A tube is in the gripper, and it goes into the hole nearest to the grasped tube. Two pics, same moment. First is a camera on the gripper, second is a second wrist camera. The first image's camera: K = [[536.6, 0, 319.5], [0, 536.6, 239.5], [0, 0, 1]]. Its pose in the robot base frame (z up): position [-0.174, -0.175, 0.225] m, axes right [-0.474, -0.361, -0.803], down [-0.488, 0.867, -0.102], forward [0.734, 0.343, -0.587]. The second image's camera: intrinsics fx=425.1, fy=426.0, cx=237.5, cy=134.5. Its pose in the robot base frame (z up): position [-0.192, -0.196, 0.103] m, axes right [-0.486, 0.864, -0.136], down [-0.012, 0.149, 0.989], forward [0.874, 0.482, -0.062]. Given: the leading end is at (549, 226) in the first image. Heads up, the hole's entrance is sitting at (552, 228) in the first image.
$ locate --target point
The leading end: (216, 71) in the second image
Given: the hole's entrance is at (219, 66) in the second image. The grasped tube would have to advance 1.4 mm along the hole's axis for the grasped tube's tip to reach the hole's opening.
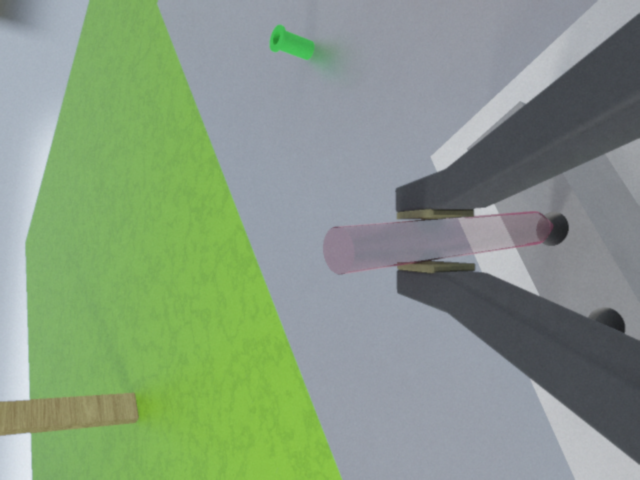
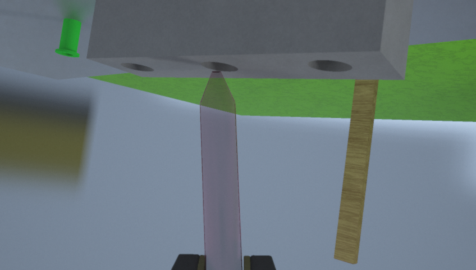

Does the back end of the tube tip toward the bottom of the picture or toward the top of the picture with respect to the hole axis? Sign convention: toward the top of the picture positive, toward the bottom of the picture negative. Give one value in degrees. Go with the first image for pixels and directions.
-9
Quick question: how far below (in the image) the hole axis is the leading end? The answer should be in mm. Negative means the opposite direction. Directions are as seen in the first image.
-0.6
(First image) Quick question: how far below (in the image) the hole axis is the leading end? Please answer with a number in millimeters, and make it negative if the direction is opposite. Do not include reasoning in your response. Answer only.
-0.6
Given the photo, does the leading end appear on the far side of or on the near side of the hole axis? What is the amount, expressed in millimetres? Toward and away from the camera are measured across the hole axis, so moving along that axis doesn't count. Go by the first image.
far side, 0.2 mm
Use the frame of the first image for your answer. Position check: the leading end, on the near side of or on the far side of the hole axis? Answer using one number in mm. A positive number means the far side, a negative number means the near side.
0.2
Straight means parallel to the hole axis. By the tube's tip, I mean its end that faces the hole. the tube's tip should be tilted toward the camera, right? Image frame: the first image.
yes
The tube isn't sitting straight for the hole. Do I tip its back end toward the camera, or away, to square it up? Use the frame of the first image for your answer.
Away
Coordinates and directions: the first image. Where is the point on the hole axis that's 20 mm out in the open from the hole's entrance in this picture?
(511, 220)
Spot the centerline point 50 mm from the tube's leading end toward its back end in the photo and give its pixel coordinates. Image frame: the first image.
(438, 238)
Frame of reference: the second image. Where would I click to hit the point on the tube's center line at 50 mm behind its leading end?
(223, 262)
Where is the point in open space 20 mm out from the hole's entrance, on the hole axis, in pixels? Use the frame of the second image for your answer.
(208, 140)
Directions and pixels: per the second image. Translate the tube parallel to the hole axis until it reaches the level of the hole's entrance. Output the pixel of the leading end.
(217, 66)
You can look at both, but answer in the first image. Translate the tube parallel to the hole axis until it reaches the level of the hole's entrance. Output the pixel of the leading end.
(551, 226)
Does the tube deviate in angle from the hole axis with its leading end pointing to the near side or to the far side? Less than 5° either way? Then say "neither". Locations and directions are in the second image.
neither
